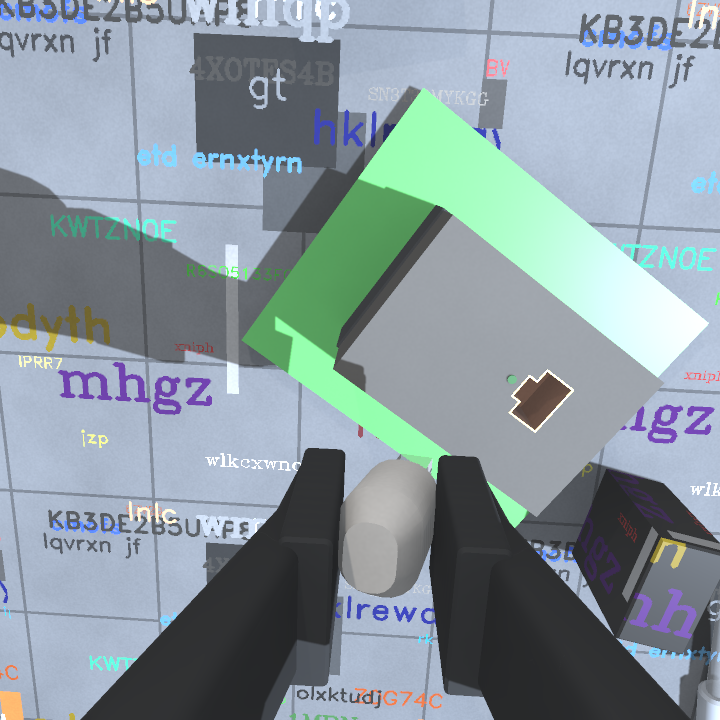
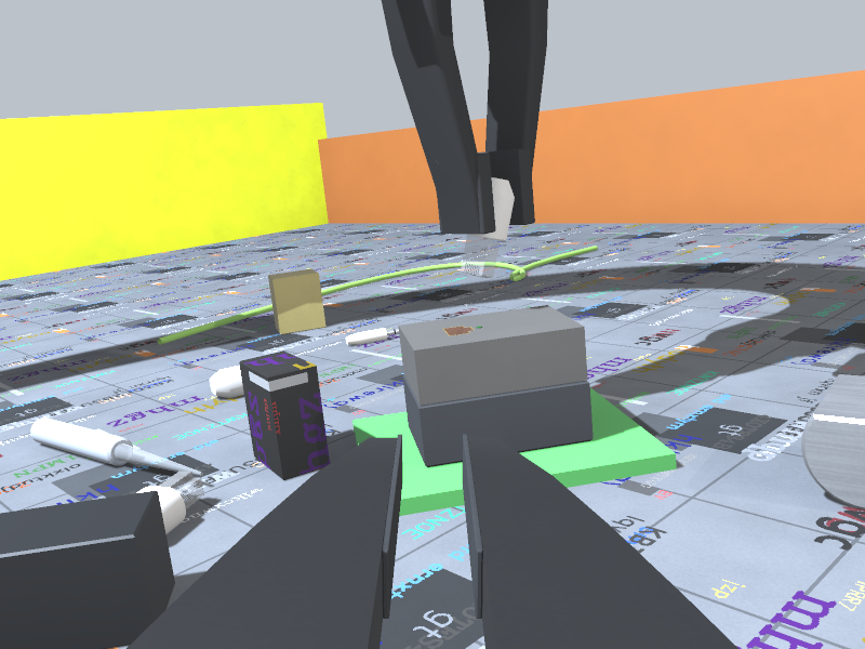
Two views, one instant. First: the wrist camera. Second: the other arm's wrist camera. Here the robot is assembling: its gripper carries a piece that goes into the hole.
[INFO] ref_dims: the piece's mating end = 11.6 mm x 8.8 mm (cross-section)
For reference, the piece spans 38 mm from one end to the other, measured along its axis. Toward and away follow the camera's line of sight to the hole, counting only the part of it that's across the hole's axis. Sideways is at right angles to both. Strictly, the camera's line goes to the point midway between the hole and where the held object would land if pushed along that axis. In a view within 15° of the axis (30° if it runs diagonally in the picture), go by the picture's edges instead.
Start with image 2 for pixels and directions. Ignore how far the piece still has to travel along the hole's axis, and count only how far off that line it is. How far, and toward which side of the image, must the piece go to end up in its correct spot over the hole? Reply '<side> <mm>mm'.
left 10mm

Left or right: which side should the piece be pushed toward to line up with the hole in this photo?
left

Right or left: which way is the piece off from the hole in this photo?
It's off to the right.

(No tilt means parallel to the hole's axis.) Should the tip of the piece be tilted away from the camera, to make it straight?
Yes

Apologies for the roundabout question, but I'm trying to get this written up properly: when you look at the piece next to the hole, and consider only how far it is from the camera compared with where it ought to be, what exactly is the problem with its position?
It's too far from the camera

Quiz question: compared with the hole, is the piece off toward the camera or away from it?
Away from it

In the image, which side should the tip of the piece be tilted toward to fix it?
Right

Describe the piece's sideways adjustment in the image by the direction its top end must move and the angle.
Left, 15.9°

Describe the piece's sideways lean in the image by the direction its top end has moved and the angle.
Right, 15.9°
